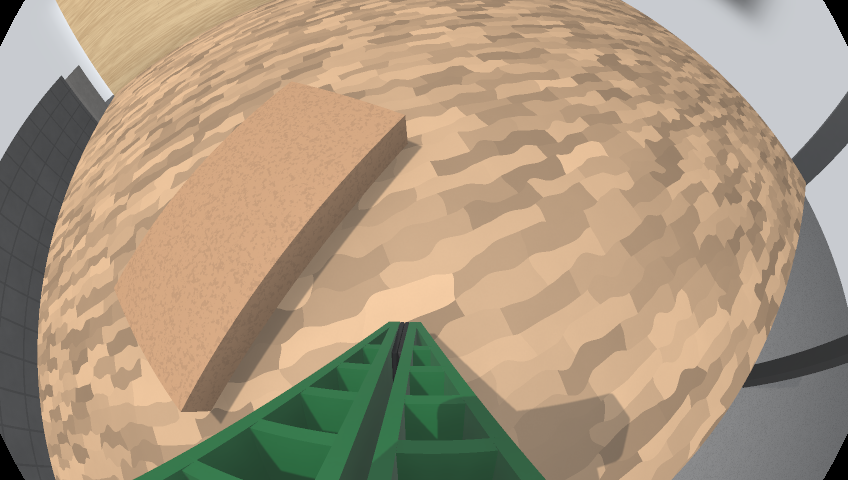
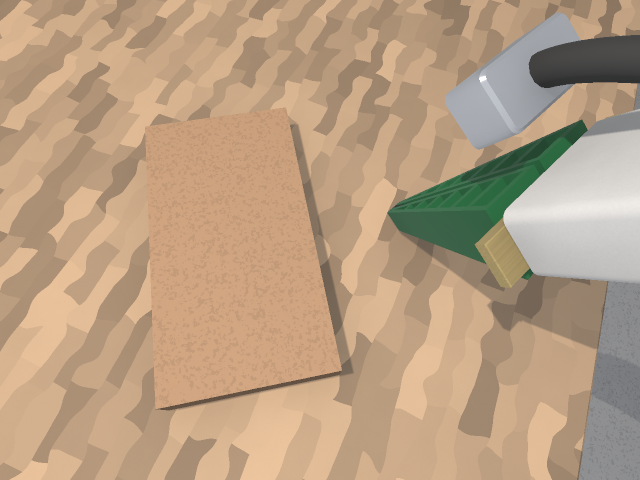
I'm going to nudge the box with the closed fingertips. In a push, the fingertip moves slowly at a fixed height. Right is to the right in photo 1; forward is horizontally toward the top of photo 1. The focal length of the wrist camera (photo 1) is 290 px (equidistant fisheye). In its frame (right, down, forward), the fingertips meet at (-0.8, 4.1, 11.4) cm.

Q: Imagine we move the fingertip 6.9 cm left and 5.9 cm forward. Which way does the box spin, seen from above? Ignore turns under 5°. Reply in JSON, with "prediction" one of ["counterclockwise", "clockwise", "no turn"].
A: {"prediction": "counterclockwise"}
